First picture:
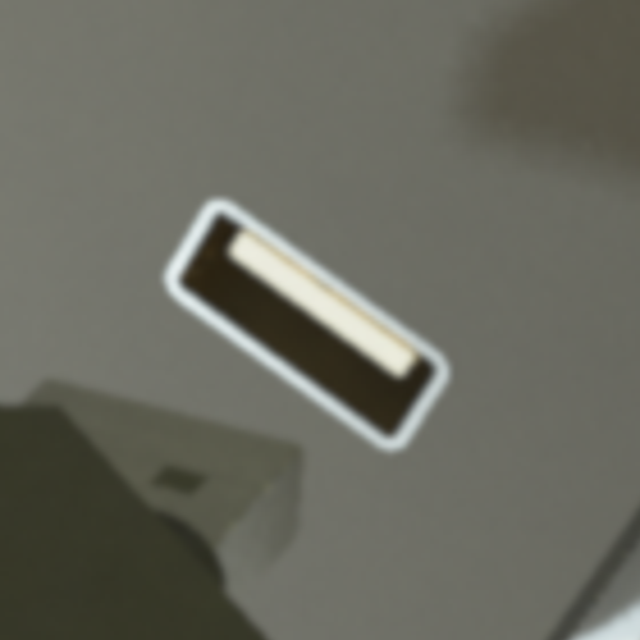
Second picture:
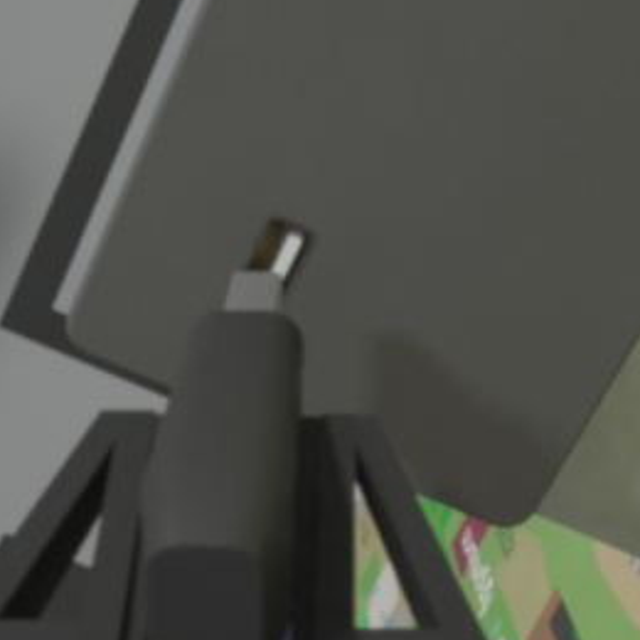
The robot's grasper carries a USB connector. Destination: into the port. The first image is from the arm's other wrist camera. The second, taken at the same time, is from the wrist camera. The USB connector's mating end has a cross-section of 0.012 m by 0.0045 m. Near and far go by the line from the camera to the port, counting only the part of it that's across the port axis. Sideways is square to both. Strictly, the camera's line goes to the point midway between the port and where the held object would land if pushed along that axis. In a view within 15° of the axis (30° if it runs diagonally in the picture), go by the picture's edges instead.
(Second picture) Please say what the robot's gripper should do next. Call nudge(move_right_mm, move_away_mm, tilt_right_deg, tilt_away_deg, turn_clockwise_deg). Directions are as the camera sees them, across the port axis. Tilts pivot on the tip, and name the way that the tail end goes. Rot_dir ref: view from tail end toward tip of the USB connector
nudge(0.0, 0.0, 0, -1, 24)
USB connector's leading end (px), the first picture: (171, 455)
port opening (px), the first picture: (305, 324)
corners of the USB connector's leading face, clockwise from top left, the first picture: (46, 374), (307, 443), (299, 538), (41, 467)
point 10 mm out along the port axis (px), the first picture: (215, 412)
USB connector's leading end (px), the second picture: (258, 330)
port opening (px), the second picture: (269, 274)
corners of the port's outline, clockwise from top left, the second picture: (272, 215), (314, 234), (266, 332), (225, 314)
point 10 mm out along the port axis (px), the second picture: (262, 311)
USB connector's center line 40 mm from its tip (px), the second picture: (207, 612)
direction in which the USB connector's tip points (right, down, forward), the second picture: [0.02, -0.31, 0.95]
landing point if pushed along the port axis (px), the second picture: (269, 274)
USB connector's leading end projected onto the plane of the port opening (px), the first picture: (305, 324)
